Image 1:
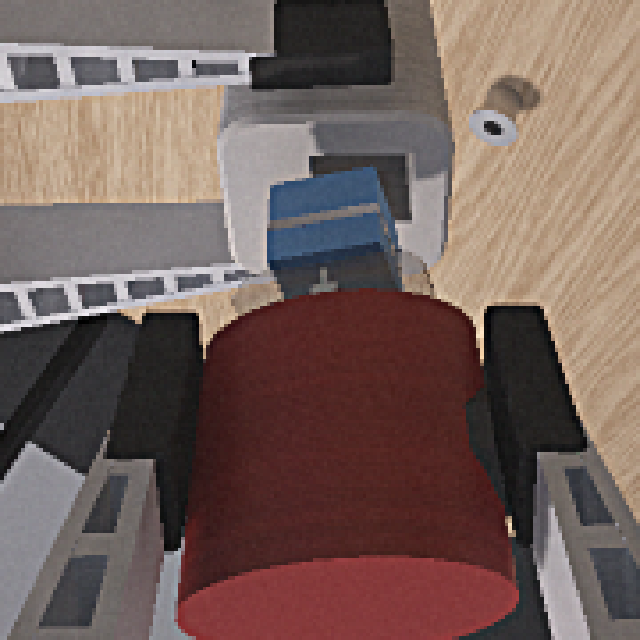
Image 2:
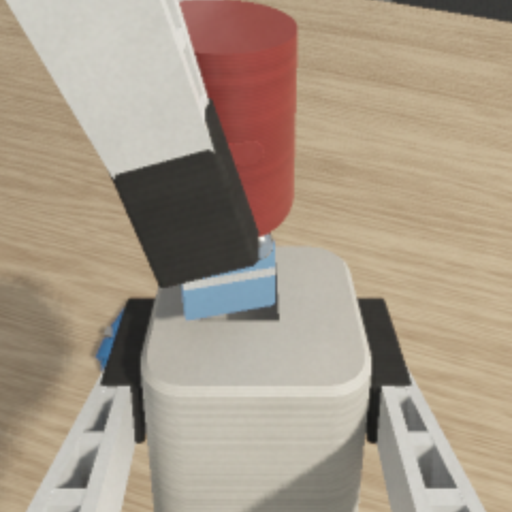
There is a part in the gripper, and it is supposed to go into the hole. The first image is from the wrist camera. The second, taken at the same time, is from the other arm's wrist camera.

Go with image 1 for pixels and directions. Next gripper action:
Turn the part 13° clockwise, as seen from its rear end. Shift the part 4.7 mm right and 2.8 mm to the far side. Then guide it straight in.
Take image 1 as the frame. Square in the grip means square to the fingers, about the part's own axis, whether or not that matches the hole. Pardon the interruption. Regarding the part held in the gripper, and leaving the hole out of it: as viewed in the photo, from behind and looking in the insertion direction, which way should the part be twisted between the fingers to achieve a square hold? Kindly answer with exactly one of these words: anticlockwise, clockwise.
clockwise
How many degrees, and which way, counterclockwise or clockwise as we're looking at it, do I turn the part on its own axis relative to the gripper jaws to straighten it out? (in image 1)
13 degrees clockwise
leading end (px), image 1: (335, 207)
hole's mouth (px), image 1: (362, 189)
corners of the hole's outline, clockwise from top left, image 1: (309, 155), (415, 153), (411, 221), (312, 223)
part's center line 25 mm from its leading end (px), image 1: (338, 350)
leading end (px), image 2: (222, 283)
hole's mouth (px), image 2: (237, 289)
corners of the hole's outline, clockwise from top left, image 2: (200, 262), (276, 262), (279, 321), (191, 321)
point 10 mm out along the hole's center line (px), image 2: (236, 251)
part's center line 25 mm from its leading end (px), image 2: (220, 177)
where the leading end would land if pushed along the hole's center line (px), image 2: (223, 305)
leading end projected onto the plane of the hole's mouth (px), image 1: (334, 180)
